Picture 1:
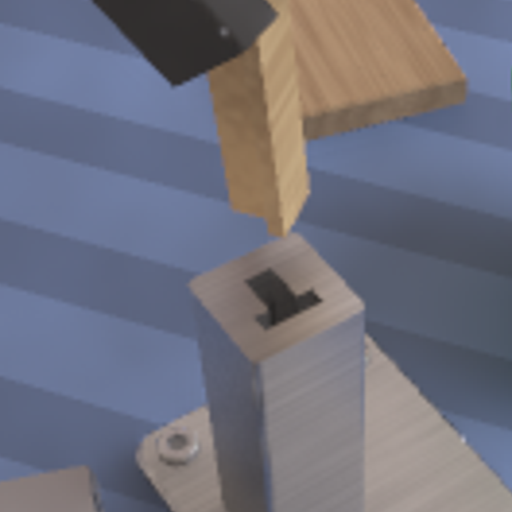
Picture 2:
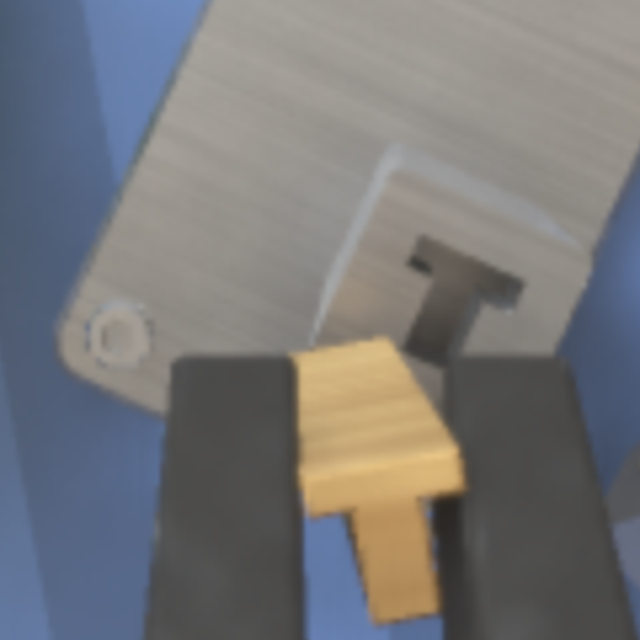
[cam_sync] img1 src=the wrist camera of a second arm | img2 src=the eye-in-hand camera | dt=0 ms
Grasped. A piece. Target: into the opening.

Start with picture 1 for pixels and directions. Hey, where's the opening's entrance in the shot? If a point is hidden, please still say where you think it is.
(276, 295)

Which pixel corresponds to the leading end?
(267, 209)

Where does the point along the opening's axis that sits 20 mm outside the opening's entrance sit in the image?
(264, 155)

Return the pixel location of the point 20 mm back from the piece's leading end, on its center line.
(246, 70)

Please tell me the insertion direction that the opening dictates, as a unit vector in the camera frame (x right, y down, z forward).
[-0.03, 0.62, 0.78]

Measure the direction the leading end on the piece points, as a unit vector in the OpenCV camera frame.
[0.00, 0.57, 0.82]

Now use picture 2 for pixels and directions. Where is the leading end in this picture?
(341, 403)

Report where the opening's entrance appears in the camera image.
(449, 310)

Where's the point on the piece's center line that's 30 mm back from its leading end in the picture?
(378, 500)

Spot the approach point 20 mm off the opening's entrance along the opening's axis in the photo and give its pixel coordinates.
(461, 352)

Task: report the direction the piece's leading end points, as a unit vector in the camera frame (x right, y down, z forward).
[0.00, 0.03, 1.00]

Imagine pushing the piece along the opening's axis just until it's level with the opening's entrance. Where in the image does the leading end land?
(342, 391)

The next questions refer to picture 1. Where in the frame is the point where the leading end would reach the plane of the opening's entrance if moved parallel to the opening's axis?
(270, 238)

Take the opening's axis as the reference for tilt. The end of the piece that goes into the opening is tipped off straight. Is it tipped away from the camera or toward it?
away

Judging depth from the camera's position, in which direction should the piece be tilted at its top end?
Away from the camera's position

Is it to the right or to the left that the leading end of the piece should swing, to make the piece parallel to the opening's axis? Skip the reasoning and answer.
Left

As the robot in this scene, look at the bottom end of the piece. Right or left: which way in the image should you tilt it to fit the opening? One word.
left

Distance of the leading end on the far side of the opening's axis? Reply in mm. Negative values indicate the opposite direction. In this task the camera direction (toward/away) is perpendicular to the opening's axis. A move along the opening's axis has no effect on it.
8.8

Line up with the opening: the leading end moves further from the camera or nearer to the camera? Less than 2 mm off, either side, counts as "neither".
Nearer

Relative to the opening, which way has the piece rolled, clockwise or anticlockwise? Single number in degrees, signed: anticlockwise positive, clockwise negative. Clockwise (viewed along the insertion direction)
35

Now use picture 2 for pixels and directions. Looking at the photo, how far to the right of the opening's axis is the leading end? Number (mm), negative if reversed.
-7.0

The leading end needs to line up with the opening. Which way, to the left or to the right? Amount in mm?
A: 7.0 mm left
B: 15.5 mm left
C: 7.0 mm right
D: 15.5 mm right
C
